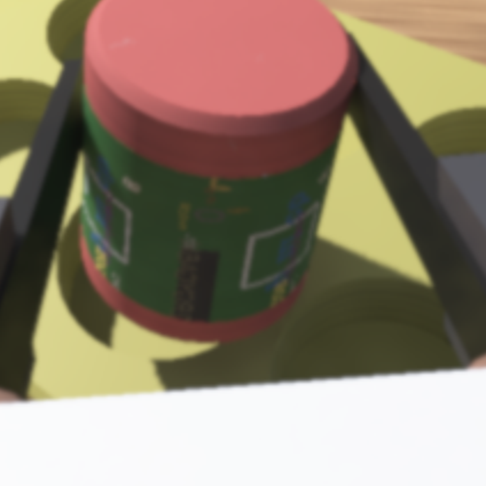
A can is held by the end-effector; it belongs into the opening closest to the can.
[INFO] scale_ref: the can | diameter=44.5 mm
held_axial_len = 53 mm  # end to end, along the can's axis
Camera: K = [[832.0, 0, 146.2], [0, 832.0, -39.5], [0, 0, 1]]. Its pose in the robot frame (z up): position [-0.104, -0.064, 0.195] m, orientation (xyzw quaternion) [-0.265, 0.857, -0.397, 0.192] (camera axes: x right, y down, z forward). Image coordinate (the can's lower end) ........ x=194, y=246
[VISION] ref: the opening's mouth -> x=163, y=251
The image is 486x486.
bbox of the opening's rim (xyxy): [56, 163, 272, 358]
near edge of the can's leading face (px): x=213, y=339
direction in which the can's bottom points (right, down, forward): [-0.06, 0.84, 0.53]
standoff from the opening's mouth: 11 mm
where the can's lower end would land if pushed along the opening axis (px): x=198, y=278
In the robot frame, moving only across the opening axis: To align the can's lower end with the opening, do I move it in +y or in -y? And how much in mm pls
-y, 1 mm
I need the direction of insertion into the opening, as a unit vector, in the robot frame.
[0.00, 0.00, -1.00]
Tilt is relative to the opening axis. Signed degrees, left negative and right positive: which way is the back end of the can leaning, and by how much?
+11°
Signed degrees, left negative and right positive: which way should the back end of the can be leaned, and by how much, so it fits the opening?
-11°
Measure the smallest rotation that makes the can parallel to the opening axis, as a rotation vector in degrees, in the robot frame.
[-11, 4, 0]
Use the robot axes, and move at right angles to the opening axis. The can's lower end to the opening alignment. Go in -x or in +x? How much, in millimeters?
+x, 10 mm
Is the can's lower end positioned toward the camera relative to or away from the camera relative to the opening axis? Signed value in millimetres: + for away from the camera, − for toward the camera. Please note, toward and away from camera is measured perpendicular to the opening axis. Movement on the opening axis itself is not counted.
-8
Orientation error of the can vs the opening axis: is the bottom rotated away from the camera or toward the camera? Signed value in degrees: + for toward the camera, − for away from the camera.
5
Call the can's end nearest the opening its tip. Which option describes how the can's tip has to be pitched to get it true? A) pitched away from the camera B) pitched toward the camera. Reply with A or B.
A
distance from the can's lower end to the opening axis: 10 mm
